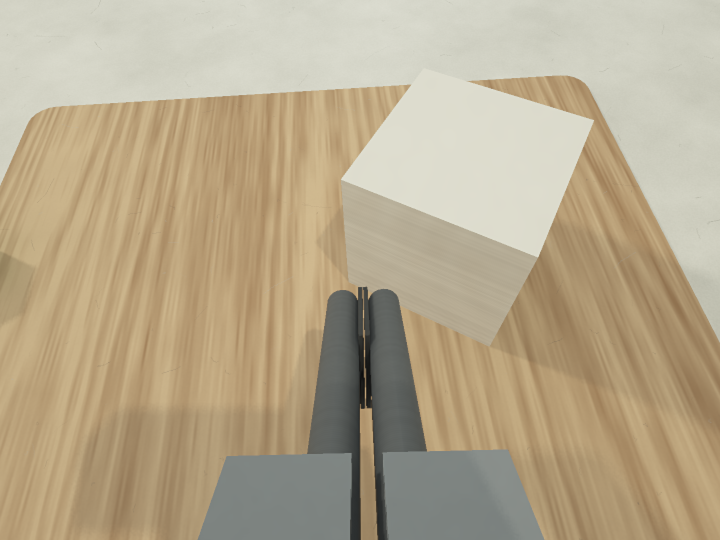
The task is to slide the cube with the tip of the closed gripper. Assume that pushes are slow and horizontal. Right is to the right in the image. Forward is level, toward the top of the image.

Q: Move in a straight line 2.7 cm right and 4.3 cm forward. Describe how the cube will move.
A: It slides along with almost no turn.
